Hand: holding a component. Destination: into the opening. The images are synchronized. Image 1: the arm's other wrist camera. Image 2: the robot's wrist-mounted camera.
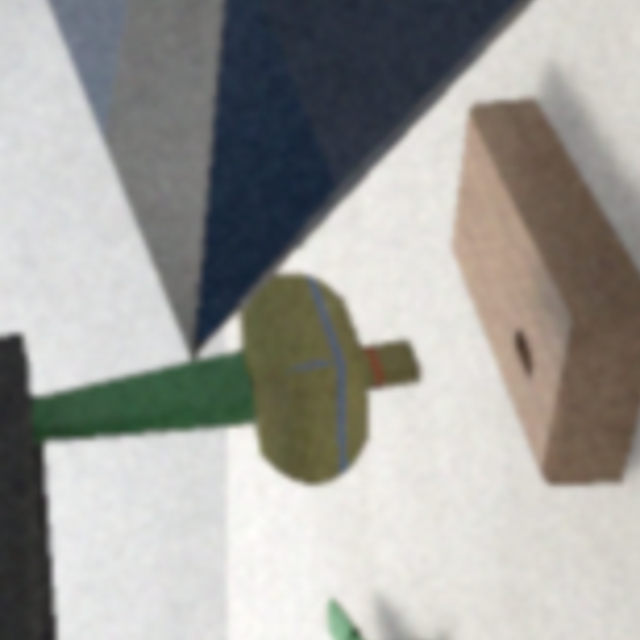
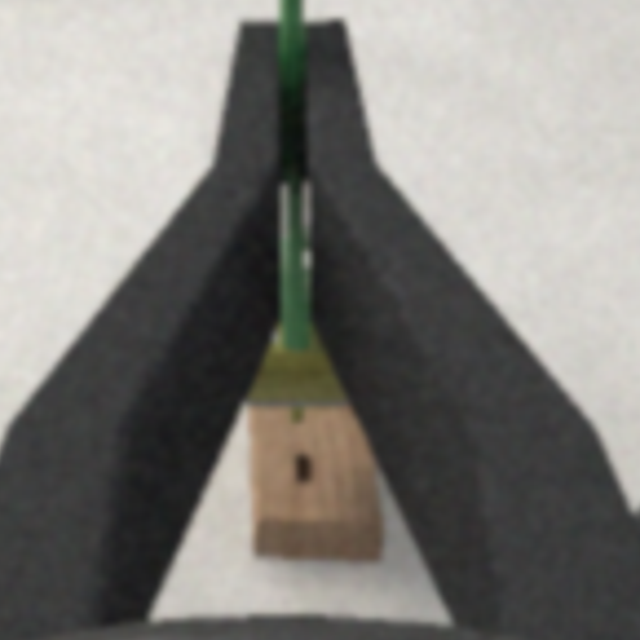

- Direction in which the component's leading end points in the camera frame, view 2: [0.05, 0.84, 0.55]
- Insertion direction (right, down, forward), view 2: [-0.03, 0.87, 0.48]
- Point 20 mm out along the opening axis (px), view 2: (314, 356)
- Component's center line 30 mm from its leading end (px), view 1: (98, 410)
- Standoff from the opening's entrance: 9.1 mm
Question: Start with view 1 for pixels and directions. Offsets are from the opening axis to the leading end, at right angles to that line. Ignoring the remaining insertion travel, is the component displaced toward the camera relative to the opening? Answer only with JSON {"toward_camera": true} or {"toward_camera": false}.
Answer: {"toward_camera": false}
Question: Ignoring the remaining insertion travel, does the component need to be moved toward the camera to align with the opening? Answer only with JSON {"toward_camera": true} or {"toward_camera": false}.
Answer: {"toward_camera": true}
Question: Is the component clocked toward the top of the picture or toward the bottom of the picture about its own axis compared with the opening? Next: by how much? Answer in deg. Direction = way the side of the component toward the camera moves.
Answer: Unclear from this view: probably between 5.0° up and 25.0° down. I'd look again from closer, or from another side.
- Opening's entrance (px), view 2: (303, 468)
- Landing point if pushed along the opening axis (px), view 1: (517, 355)
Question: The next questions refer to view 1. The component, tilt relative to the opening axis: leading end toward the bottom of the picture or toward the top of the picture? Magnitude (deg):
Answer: Up, 6.3°
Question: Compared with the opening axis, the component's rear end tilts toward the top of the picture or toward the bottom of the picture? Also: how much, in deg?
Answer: Down, 6.3°
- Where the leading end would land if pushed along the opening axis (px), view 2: (292, 459)
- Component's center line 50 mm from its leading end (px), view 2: (293, 108)
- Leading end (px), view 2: (297, 410)
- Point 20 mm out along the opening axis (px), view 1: (298, 363)
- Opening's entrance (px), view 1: (524, 352)
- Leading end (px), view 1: (415, 360)
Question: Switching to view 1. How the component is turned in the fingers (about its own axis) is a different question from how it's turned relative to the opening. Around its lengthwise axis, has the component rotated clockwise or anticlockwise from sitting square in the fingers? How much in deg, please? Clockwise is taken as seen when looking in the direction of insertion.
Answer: Unclear from this view: probably between 14.0° clockwise and 16.0° anticlockwise. I'd look again from closer, or from another side.
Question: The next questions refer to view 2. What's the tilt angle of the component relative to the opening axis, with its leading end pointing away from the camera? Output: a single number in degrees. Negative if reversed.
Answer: 4.7
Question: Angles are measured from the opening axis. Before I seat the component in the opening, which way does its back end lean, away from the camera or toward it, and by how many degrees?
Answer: Toward the camera, by 4.7 degrees.
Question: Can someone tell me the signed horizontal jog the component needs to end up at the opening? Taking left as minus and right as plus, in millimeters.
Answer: +1.7 mm
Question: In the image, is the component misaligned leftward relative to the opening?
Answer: Yes
